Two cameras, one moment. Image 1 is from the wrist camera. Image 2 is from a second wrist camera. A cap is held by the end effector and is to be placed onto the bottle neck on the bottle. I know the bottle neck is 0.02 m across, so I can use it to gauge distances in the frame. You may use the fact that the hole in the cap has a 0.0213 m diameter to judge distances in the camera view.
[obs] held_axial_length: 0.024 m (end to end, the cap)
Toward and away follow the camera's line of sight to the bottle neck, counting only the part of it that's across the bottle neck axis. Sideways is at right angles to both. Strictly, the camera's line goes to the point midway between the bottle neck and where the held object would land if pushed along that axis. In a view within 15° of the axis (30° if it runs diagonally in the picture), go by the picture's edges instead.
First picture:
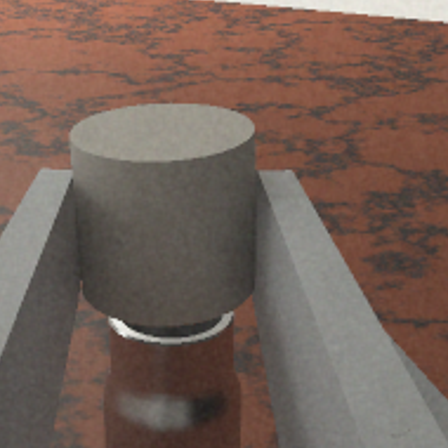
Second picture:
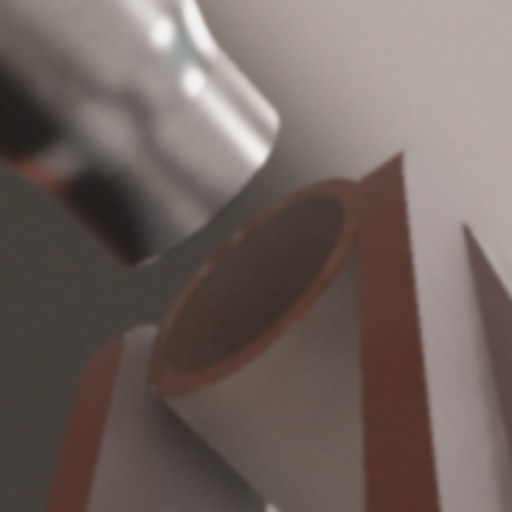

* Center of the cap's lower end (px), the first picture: (168, 283)
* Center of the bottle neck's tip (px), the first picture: (171, 313)
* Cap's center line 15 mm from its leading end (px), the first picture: (164, 191)
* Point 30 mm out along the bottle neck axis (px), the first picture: (169, 133)
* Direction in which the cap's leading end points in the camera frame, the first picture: [0.04, 0.98, 0.18]
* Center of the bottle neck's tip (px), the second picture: (195, 186)
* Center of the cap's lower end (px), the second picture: (253, 280)
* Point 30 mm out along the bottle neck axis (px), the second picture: (391, 399)
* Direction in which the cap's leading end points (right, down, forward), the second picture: [-0.64, -0.71, -0.30]
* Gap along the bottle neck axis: 8 mm
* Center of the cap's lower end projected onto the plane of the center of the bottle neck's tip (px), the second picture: (193, 217)
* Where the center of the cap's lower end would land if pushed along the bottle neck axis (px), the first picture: (169, 331)

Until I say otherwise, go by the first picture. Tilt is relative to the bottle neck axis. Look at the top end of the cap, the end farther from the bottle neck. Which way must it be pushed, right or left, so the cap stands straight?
Right

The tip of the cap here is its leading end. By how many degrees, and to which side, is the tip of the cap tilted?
2° to the right

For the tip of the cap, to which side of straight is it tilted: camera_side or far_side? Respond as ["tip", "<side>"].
["tip", "far_side"]

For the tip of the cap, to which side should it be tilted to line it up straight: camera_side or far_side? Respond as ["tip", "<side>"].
["tip", "camera_side"]

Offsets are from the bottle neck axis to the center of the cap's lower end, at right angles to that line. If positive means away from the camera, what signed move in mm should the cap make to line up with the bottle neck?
+6 mm
